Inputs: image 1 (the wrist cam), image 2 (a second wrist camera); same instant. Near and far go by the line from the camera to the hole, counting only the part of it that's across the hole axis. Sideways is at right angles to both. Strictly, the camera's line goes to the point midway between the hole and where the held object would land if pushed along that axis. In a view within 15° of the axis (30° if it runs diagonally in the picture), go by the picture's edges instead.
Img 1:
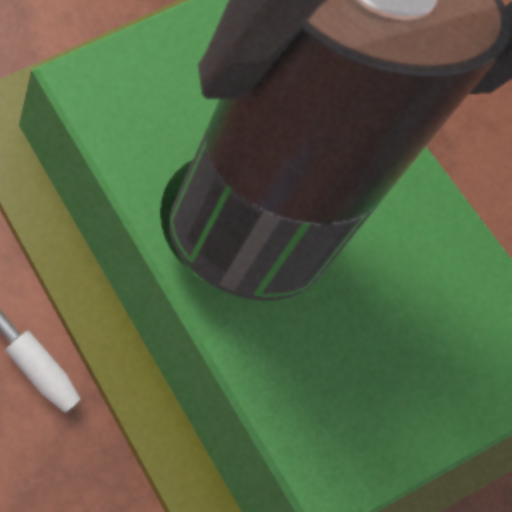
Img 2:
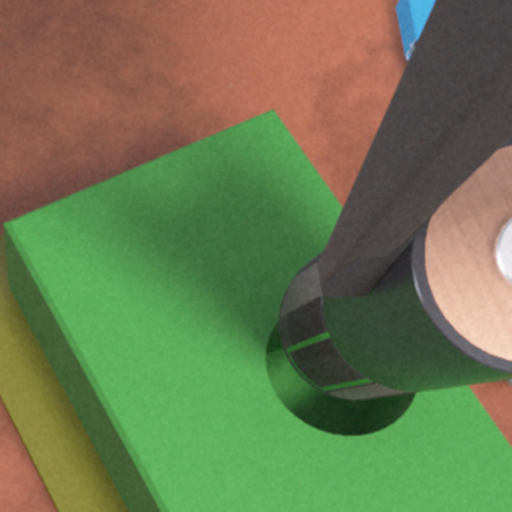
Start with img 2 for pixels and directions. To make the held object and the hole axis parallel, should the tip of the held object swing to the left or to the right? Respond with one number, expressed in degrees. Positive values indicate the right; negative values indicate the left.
12
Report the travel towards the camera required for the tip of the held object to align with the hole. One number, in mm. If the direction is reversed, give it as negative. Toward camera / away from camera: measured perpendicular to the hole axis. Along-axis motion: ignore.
5.2
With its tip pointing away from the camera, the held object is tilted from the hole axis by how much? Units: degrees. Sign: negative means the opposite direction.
13
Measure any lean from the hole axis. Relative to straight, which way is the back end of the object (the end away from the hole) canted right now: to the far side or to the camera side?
Camera side
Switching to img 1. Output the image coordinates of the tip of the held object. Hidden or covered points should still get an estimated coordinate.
(246, 235)
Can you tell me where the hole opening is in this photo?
(234, 219)
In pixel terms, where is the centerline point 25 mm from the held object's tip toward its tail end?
(292, 158)
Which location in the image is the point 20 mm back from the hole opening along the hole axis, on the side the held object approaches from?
(272, 186)
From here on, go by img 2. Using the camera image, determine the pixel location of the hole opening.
(342, 363)
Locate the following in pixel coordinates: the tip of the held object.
(355, 323)
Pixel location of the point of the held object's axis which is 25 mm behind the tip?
(410, 301)
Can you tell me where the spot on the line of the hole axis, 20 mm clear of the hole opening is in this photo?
(379, 322)
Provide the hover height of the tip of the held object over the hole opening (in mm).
7.3
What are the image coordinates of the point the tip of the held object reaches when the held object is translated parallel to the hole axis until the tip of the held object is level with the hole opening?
(342, 337)
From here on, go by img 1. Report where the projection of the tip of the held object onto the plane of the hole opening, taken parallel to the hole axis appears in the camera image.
(233, 245)
